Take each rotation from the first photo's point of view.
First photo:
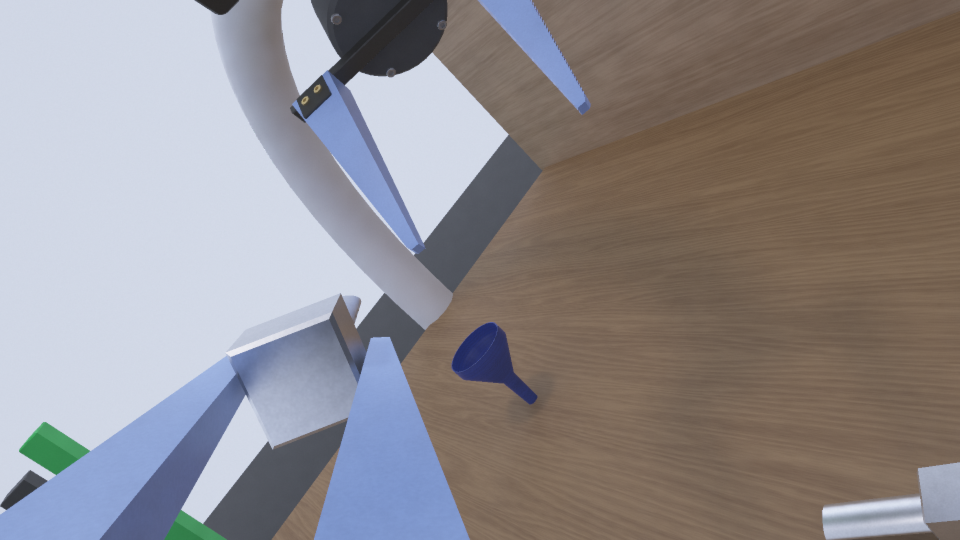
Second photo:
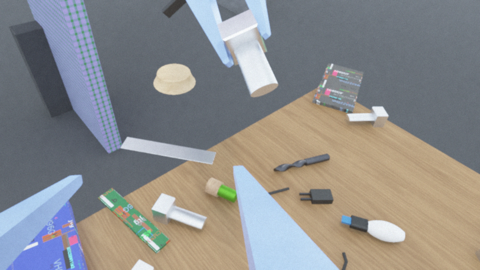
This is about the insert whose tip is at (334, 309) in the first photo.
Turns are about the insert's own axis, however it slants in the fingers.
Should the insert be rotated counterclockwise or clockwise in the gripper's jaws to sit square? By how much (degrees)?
Clockwise, 18°
